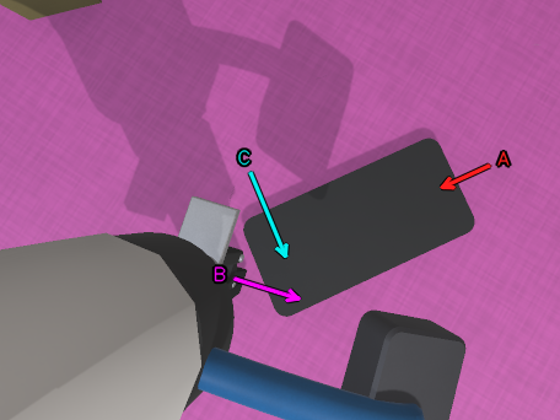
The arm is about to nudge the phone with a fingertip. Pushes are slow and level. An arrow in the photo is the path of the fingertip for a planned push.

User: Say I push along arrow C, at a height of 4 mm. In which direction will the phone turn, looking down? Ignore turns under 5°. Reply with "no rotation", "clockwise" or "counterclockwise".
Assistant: counterclockwise
